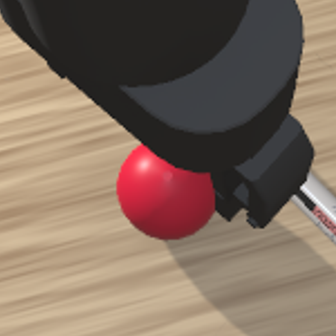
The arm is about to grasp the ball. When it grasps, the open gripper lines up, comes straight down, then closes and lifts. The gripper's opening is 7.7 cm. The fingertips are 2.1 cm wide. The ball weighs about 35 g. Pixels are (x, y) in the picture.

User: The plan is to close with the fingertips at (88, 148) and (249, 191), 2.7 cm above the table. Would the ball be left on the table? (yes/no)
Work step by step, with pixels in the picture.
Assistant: Way in: clear.
The fingers overlap it by 2.1 cm from their tips.
Width at the pads: 4.6 cm
Once gripped, the pads press on it about 10° from head-on.
Weight: about 35 g
Center of mass: (168, 188), 0.8 cm horizontally from the middle of where it's gripped
The pads can hold that.
Answer: no
